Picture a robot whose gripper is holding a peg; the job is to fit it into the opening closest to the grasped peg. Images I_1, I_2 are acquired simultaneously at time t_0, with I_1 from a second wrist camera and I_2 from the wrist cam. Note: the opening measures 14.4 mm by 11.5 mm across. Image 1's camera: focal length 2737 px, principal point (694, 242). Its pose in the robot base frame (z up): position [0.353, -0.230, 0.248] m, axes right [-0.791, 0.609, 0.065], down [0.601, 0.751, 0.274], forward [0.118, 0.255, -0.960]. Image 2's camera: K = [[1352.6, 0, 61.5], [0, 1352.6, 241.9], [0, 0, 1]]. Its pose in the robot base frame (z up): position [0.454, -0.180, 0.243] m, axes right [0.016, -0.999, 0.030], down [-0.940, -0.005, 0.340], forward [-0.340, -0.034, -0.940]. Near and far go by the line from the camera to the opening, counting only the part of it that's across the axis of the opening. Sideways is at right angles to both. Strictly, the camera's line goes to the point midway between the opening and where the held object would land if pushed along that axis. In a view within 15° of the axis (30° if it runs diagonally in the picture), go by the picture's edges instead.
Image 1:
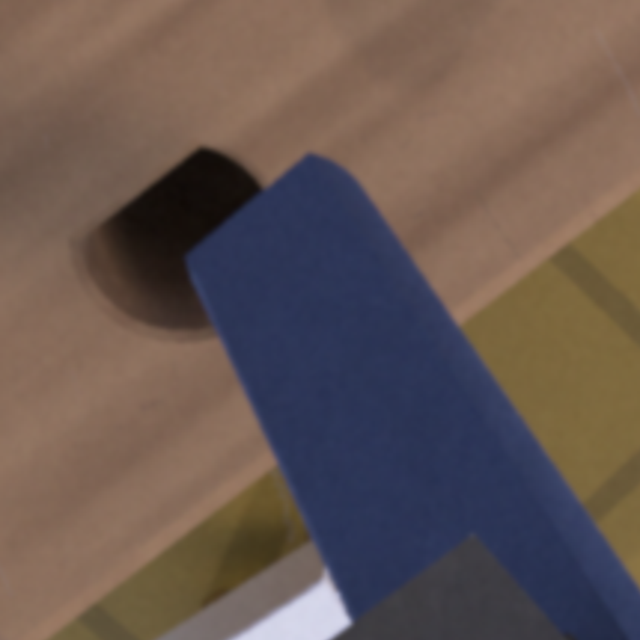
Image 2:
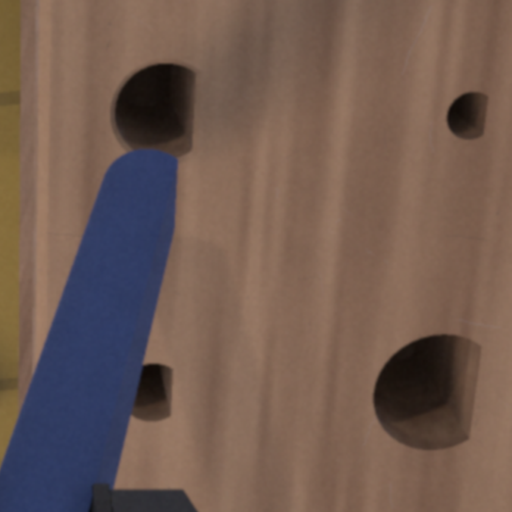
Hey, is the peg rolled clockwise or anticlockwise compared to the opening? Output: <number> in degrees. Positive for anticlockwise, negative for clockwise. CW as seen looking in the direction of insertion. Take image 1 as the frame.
0

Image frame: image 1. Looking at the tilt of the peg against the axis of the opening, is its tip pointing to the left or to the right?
Left

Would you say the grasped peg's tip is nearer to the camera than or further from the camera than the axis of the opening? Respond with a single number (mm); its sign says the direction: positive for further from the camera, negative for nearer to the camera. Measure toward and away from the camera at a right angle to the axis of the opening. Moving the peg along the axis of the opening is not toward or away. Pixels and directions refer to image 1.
-5.8

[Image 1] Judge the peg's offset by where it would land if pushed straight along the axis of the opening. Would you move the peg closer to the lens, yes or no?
No
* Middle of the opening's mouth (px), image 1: (178, 240)
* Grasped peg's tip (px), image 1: (282, 241)
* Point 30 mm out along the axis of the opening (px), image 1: (122, 371)
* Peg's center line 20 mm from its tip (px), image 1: (341, 345)
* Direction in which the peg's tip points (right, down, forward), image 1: [-0.32, -0.32, 0.89]
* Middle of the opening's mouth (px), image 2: (164, 113)
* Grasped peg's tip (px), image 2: (149, 192)
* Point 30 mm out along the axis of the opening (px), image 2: (189, 174)
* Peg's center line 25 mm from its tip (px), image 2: (123, 283)
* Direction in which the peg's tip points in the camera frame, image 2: [0.18, -0.48, 0.86]
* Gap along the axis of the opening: 11.0 mm
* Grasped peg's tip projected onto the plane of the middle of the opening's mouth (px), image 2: (142, 169)
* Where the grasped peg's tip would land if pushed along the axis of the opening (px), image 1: (295, 200)

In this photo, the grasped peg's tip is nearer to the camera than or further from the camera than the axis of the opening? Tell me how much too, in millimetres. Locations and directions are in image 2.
6.9 mm further
